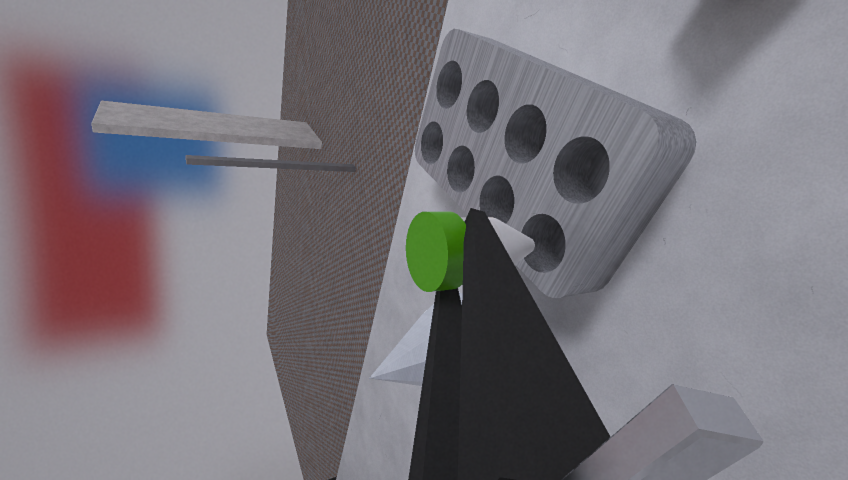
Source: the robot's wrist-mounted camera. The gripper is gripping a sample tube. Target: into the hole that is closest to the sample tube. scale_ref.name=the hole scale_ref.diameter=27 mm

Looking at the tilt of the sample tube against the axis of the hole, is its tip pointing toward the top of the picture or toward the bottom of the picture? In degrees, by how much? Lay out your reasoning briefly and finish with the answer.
Tip at (529, 245)
50 mm back along its center line: (435, 251)
If it were straight, that would be at (435, 252)
The difference has a component of 0.9 px toward the top of the picture
At about 2.62 px/mm, that's 0.9 / 2.62 = 0.3 mm
Its tail end leans asin(0.3 / 50) = 0° that way
Answer: 0°
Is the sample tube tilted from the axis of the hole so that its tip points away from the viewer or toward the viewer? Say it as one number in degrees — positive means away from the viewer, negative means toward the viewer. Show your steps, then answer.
Tip at (529, 245)
50 mm back along its center line: (435, 251)
If it were straight, that would be at (435, 252)
The difference has a component of 0.2 px toward the viewer
At about 1.41 px/mm, that's 0.2 / 1.41 = 0.1 mm
Its tail end leans asin(0.1 / 50) = 0° that way
Answer: 0
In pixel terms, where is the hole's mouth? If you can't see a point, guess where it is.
(541, 243)
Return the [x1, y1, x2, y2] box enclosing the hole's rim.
[520, 213, 565, 272]
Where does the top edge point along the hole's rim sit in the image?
(539, 213)
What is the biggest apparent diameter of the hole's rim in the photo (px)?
59
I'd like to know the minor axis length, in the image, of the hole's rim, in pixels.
45
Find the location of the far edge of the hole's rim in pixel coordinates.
(520, 244)
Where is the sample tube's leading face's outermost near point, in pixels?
(534, 244)
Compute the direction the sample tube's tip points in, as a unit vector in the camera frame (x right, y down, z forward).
[0.85, -0.04, 0.52]
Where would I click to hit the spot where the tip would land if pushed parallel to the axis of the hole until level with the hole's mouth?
(541, 244)
